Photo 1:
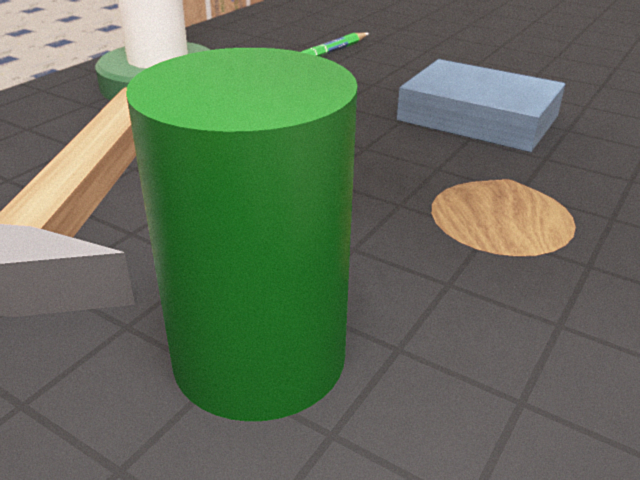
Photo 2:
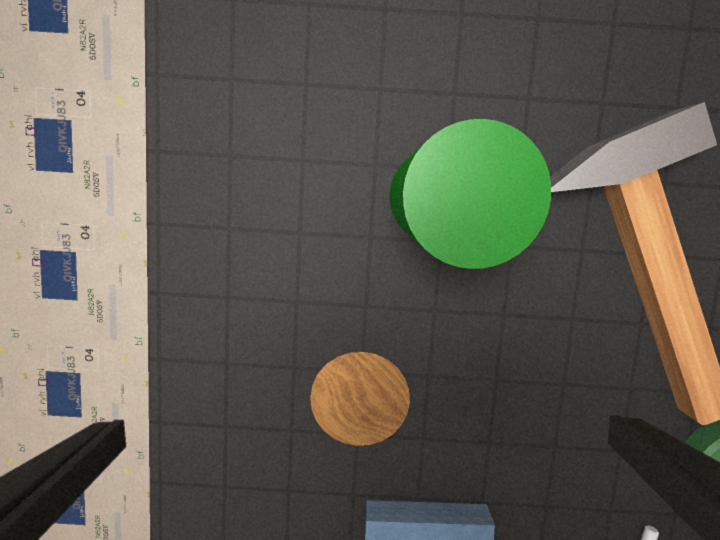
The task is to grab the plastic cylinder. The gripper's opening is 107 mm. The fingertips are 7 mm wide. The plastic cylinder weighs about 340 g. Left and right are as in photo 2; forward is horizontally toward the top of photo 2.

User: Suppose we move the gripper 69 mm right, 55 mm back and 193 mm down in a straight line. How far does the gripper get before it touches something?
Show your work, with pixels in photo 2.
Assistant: Path of the gripper's tip: (365, 430) to (469, 361)
Height above the table: 225 mm to 32 mm
Nothing is in the way.
Answer: All the way
